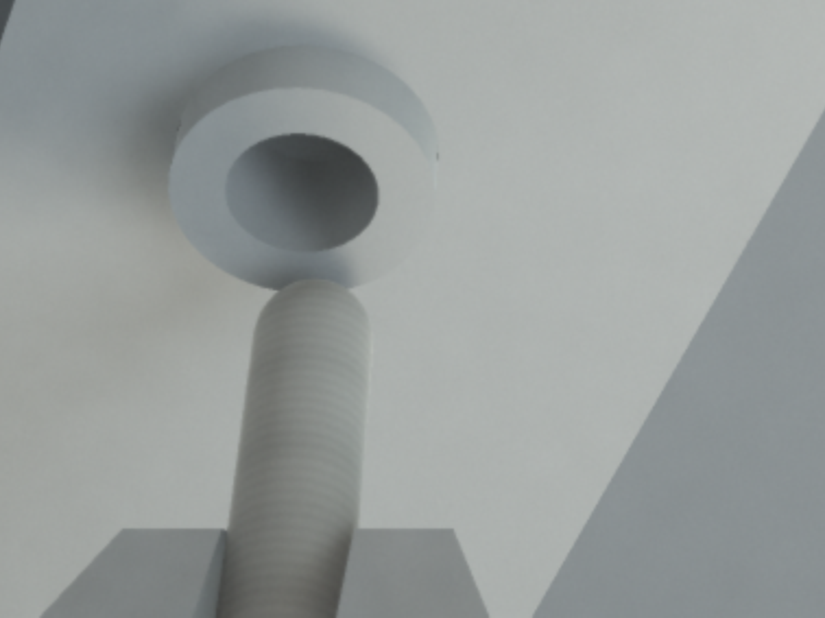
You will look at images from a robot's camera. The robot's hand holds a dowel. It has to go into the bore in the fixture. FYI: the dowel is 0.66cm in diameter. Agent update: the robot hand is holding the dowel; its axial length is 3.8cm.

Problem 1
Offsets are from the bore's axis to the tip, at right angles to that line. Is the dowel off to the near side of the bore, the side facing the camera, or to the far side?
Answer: far
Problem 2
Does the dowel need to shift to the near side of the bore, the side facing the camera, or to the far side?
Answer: near
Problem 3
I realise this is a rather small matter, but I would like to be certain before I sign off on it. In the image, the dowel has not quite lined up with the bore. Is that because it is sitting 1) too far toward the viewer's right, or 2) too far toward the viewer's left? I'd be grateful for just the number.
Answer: 1
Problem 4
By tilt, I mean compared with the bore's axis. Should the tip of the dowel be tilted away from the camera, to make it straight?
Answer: Yes
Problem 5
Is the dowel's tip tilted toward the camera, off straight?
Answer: Yes.
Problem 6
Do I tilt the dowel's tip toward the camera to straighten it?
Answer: No.
